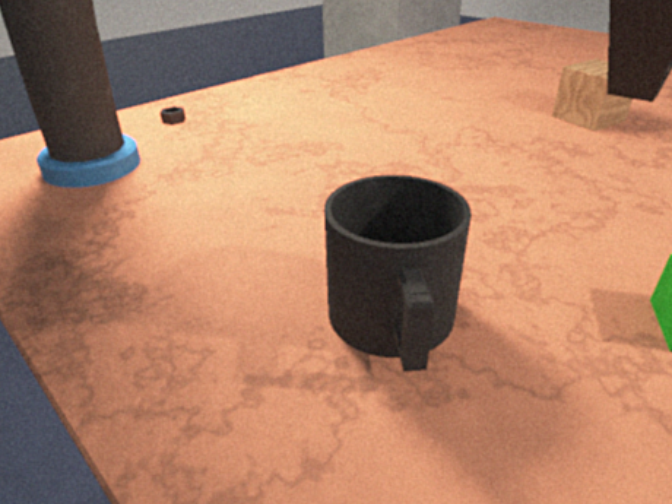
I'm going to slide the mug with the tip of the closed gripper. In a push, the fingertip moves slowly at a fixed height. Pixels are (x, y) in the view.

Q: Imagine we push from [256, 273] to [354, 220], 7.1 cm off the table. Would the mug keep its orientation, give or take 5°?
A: No
